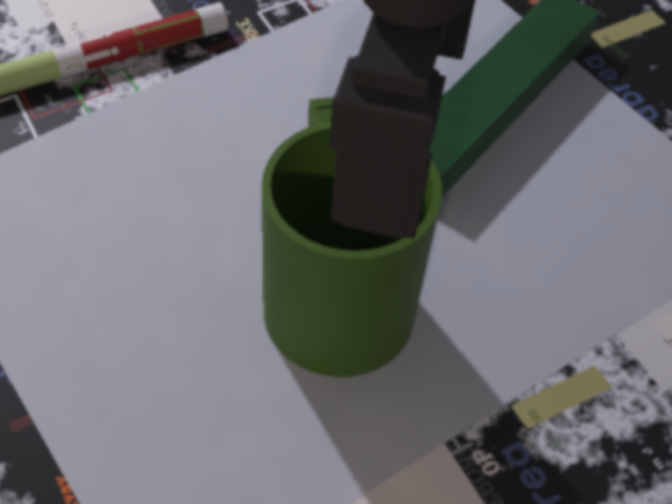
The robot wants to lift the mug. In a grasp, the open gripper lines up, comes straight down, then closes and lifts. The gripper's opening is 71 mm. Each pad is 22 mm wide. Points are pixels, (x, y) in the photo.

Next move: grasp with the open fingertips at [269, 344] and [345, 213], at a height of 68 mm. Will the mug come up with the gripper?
Yes.
